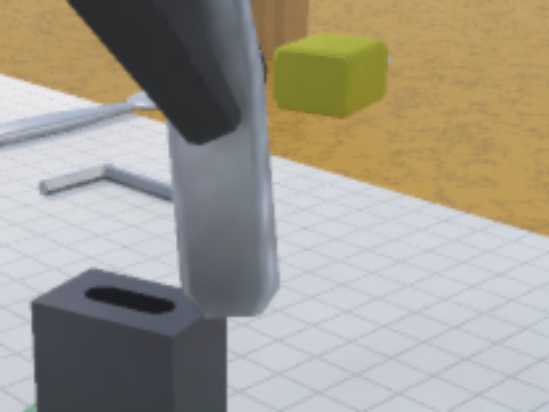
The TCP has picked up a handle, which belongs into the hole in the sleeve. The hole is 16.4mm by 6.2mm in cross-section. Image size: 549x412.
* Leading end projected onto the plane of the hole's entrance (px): [232, 327]
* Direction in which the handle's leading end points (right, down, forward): [0.08, 0.99, 0.10]
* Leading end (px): [232, 315]
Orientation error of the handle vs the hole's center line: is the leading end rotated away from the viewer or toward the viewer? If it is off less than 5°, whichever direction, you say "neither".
Toward
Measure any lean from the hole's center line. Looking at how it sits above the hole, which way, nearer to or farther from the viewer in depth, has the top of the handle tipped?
Away from the viewer
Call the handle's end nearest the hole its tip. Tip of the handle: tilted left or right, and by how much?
Right by 4°
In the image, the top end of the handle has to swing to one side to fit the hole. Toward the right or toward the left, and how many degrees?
Toward the right, 4°
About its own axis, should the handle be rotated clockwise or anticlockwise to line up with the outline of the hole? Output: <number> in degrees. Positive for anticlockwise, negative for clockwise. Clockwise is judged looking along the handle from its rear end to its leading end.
-15
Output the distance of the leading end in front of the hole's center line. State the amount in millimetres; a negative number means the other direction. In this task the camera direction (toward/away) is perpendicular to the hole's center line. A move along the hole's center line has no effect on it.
+11
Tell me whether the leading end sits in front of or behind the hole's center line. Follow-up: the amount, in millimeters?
11 mm in front
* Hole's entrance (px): [129, 299]
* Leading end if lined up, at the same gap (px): [129, 287]
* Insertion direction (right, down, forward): [-0.01, 0.95, 0.32]
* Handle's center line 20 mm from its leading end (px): [221, 184]
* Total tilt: 14°
